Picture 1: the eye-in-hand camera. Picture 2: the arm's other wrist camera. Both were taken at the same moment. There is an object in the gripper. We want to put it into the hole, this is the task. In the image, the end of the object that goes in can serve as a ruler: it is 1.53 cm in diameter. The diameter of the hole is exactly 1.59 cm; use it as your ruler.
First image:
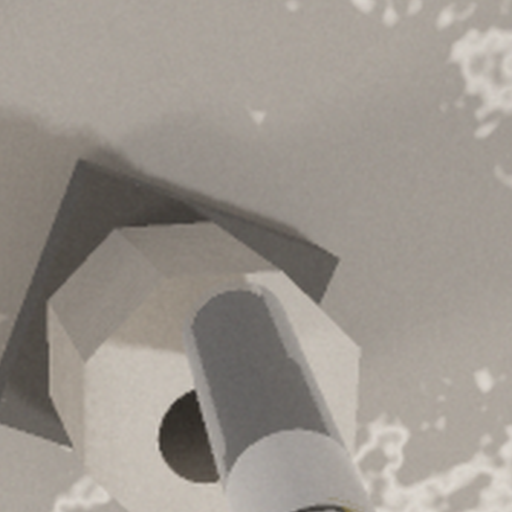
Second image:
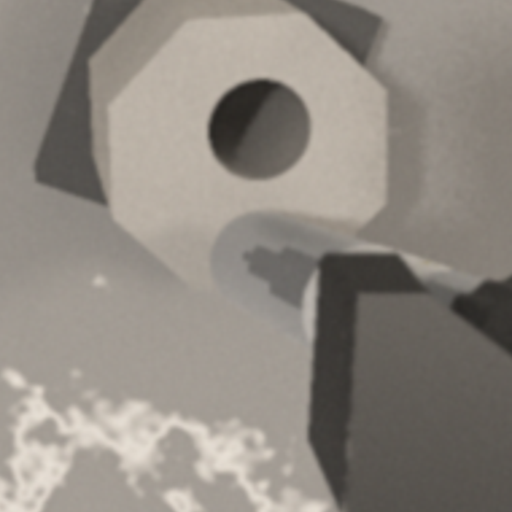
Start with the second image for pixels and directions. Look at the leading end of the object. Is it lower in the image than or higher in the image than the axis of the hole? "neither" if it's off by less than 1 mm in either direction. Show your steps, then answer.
Tip at [258, 260], hole at [259, 129]
Gap along the axis ≈ 7.9 mm
Pushed straight in, it lands at [250, 247]
Its miss has a component of 117.6 px toward the bottom of the picture
Scale that way ≈ 6.34 px/mm
Offset = 117.6 / 6.34 = 18.5 mm
So: Lower
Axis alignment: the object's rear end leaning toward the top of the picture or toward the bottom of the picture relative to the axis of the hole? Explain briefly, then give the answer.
Tip at [258, 260]
30 mm back along its center line: [312, 284]
If it were straight, that would be at [293, 318]
The difference has a component of 32.8 px toward the top of the picture
At about 7.19 px/mm, that's 32.8 / 7.19 = 4.6 mm
Its rear end leans asin(4.6 / 30) = 9° that way, so its tip points toward the bottom of the picture
So: Up
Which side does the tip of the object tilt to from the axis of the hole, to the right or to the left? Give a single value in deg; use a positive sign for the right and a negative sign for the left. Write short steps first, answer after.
Tip at [258, 260]
30 mm back along its center line: [312, 284]
If it were straight, that would be at [293, 318]
The difference has a component of 17.5 px to the right
At about 7.49 px/mm, that's 17.5 / 7.49 = 2.3 mm
Its rear end leans asin(2.3 / 30) = 4° that way, so its tip points to the left
So: -4
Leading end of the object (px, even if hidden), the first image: [233, 328]
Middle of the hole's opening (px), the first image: [208, 435]
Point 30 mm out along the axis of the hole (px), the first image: [253, 493]
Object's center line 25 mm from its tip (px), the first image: [257, 394]
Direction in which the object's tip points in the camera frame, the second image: [-0.07, -0.11, 0.99]
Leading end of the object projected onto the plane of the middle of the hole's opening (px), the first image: [222, 317]
